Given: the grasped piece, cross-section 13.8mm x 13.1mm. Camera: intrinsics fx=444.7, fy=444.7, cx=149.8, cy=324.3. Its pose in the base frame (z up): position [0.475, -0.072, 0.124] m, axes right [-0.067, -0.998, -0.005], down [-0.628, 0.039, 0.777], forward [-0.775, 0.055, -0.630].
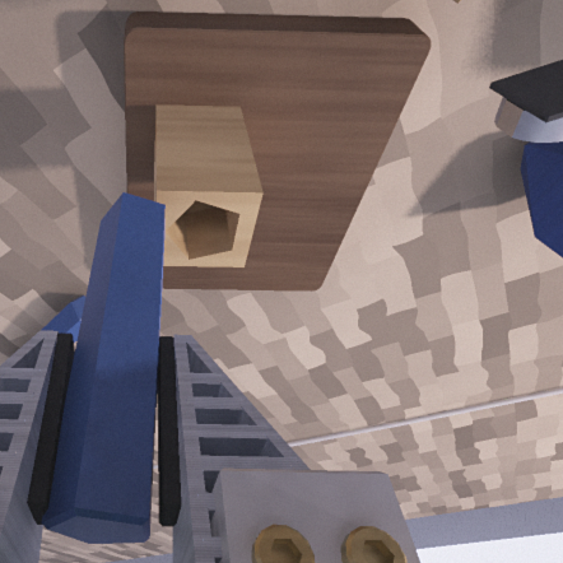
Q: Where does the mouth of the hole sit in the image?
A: (204,232)
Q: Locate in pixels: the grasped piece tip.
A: (136,219)
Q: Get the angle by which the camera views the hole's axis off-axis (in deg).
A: 40
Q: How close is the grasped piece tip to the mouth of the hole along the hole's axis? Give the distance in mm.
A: 2.2 mm
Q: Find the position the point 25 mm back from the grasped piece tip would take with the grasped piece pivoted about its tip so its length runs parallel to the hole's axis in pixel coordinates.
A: (132,312)
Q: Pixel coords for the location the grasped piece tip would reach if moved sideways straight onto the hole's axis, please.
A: (204,238)
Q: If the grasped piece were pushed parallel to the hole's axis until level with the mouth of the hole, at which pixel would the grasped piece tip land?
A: (136,212)
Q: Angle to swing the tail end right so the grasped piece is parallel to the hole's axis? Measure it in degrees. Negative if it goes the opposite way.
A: 3
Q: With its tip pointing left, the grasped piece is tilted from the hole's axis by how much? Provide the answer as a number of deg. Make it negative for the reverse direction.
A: -3
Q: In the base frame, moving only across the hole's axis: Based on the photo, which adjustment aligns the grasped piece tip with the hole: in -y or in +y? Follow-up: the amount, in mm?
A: 14.1 mm -y
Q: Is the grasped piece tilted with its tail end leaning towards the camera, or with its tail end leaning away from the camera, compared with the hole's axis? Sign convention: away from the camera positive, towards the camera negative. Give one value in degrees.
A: 0
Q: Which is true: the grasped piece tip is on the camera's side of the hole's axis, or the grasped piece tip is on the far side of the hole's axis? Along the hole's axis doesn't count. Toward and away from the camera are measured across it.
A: Camera's side
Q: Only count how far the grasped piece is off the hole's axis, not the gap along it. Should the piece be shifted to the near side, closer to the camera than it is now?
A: No
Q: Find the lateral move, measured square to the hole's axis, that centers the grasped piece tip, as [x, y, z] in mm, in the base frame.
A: [-6.0, -14.1, 0.0]
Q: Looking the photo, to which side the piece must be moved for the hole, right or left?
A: Right
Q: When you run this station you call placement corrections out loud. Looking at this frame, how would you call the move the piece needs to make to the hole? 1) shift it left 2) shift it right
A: 2
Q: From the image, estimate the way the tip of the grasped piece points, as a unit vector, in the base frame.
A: [-0.01, -0.05, -1.00]
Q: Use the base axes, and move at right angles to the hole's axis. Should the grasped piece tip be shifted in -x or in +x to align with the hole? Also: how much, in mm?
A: 6.0 mm -x
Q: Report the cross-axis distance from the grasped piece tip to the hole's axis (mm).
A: 15.3
